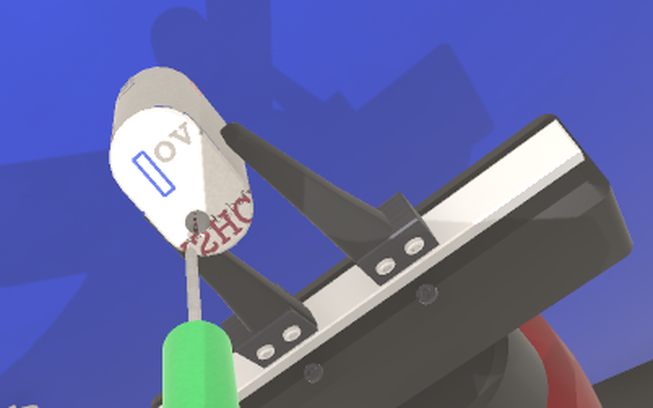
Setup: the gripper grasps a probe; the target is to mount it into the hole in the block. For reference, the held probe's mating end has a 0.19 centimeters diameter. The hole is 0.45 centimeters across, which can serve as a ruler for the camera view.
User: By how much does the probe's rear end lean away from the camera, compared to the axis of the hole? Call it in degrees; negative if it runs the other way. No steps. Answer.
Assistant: -1
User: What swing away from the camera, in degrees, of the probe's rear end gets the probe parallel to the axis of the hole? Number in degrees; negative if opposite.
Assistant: 1
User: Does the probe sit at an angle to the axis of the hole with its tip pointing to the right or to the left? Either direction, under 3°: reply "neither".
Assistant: neither
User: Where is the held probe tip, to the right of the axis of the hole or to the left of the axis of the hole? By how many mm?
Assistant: Left, 1.5 mm
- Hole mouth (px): (197, 222)
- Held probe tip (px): (190, 247)
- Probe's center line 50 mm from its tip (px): (200, 397)
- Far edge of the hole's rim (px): (198, 234)
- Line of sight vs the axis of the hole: 22°
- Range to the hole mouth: 18.5 cm
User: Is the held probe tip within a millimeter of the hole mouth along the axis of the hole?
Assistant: No
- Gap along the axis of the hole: 10.7 mm
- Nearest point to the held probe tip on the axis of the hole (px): (199, 245)
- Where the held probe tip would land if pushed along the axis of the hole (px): (189, 223)
